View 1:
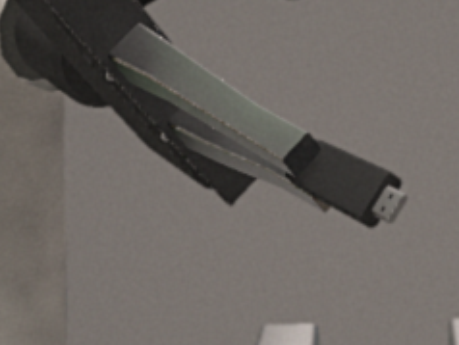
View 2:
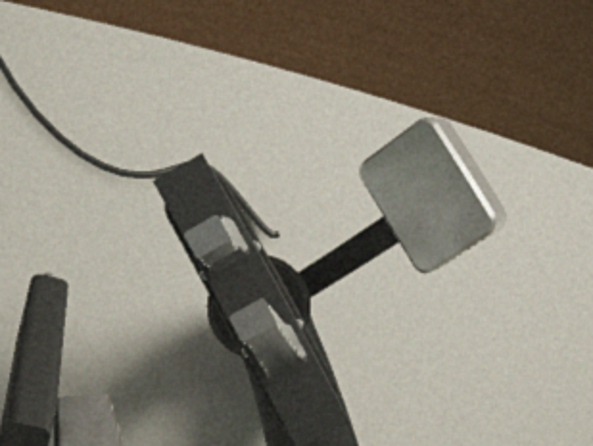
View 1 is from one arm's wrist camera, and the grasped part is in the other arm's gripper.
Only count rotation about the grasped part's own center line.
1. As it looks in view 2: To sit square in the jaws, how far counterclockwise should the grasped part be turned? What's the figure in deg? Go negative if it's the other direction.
13
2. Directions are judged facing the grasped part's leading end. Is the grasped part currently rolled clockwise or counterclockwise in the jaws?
Counterclockwise
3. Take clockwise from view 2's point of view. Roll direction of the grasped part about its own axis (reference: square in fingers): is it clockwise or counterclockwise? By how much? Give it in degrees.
Clockwise, 13 deg
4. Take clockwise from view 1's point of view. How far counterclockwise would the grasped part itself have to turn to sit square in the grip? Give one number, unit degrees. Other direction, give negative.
-13
